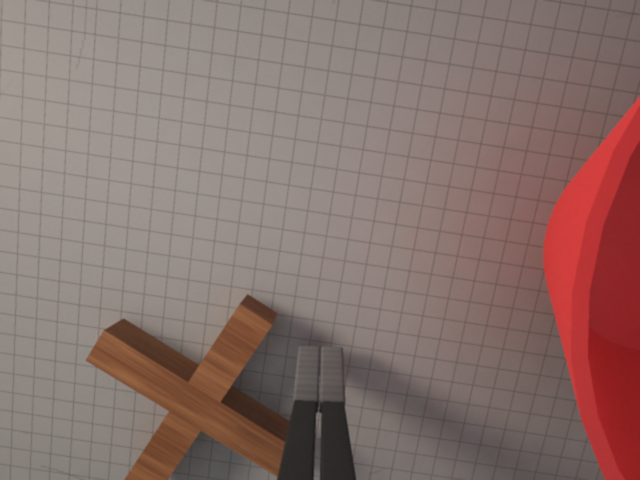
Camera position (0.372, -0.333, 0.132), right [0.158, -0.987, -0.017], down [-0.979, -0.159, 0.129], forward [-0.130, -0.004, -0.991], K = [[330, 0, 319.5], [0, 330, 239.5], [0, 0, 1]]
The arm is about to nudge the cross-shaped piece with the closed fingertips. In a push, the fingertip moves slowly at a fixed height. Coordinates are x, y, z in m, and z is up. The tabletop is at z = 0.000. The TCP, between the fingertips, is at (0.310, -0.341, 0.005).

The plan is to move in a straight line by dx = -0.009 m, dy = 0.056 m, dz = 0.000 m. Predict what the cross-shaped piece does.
It slides, and turns counterclockwise by about 40° (seen from above).
